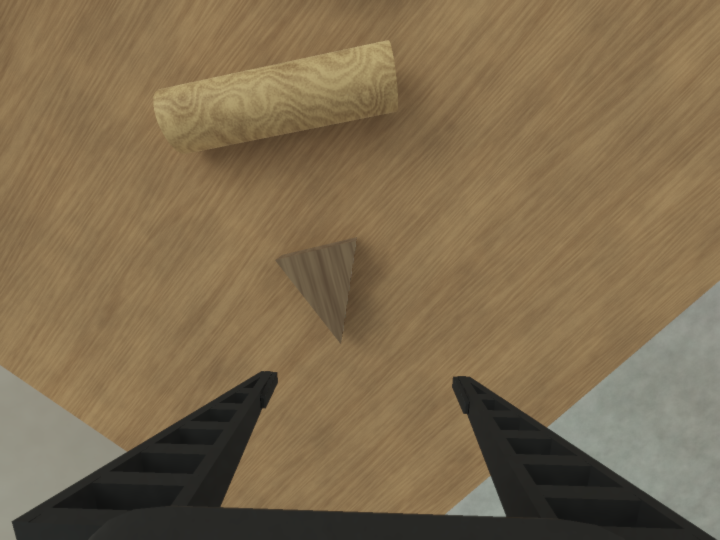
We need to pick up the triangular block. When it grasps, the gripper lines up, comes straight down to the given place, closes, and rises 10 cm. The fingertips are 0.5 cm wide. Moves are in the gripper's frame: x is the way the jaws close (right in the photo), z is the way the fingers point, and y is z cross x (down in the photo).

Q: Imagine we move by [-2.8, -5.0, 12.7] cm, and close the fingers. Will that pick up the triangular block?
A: No.

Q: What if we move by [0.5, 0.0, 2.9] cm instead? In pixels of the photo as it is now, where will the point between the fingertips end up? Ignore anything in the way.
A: [376, 347]

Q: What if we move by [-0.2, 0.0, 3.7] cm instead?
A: [361, 340]
